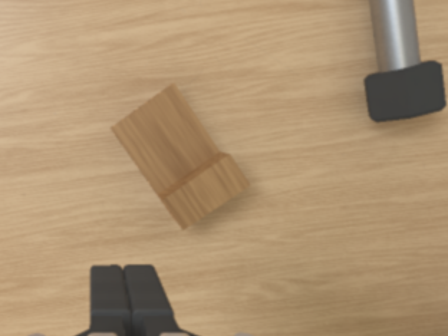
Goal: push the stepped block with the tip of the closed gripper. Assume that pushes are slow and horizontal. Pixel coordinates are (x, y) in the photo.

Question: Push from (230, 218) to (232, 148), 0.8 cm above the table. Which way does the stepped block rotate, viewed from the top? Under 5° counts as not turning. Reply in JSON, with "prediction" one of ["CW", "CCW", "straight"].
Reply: {"prediction": "CCW"}

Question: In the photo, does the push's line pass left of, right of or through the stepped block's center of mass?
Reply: Right of it

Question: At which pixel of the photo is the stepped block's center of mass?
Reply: (183, 165)

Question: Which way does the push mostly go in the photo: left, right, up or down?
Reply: up
